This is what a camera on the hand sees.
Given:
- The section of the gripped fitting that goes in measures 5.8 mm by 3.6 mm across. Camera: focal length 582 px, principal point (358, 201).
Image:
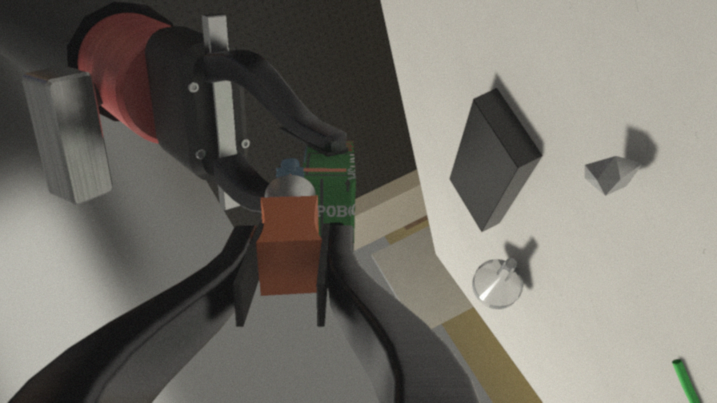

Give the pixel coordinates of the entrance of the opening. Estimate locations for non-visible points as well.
(335, 226)

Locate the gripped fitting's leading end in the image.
(290, 163)

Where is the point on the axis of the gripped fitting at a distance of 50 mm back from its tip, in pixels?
(290, 240)

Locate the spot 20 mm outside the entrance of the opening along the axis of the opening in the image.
(335, 257)

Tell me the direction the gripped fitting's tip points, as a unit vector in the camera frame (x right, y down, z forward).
[-0.11, -0.45, 0.89]

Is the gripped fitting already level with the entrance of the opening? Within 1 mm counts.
Yes

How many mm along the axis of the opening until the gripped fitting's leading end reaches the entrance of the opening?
0.4 mm

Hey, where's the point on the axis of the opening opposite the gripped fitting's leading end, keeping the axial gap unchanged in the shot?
(335, 227)

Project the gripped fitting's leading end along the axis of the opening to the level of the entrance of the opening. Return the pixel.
(290, 162)

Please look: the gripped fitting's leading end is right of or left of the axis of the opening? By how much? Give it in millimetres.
Left, 17.1 mm

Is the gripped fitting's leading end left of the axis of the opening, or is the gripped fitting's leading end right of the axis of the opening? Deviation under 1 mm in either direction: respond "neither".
Left

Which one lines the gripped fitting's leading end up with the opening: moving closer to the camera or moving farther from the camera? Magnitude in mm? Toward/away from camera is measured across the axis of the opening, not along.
Farther, 22.7 mm

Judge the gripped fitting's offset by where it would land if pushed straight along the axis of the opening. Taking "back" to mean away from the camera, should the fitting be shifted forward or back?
back

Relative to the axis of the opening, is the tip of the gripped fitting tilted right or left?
Left

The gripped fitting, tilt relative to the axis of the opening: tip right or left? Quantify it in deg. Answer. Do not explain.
Left, 4°
